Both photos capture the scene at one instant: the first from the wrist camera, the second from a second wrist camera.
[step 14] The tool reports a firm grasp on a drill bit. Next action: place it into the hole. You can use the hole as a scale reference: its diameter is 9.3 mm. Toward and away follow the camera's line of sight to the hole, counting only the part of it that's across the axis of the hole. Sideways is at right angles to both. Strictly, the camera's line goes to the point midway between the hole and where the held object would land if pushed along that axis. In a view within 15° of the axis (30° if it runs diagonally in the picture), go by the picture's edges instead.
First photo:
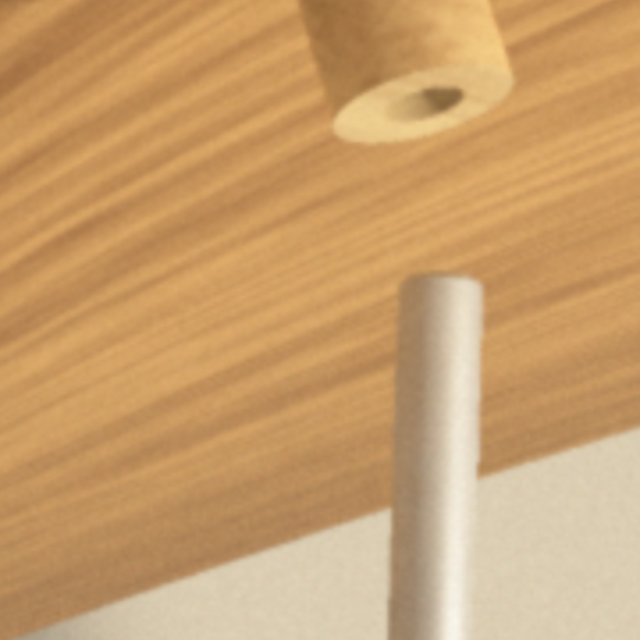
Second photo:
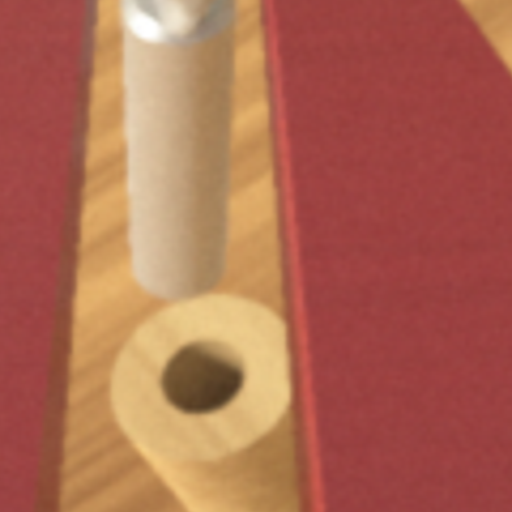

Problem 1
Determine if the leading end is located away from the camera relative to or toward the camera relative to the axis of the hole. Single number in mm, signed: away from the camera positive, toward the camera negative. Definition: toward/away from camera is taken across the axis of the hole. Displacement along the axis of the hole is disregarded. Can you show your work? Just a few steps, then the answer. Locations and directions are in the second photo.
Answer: The second photo: leading end at (179, 266), hole at (203, 376)
The first photo: leading end at (440, 278), hole at (423, 105)
Let g be the gap along the axis, d the offset away from the second photo's camera, and s the offset to the right in the second photo
s ≈ 4.0 mm
In the second photo it looks 10.4 mm out along the axis: 0.52 g + 0.85 d - 0.02 s = 10.4
In the first photo it looks 18.7 mm out along the axis: 0.94 g + 0.32 d + 0.13 s = 18.7
Solving: g = 19.1 mm, d = 0.6 mm
=> +0.6

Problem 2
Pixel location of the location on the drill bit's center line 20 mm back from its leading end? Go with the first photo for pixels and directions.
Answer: (434, 460)

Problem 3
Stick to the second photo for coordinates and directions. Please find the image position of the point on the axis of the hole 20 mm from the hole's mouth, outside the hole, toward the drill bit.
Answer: (143, 287)

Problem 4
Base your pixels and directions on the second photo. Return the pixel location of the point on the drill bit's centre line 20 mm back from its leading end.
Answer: (179, 150)

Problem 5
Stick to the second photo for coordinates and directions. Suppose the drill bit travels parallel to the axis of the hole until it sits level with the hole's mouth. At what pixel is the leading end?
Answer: (233, 353)

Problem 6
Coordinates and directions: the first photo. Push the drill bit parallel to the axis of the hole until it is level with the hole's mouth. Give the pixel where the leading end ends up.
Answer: (394, 119)
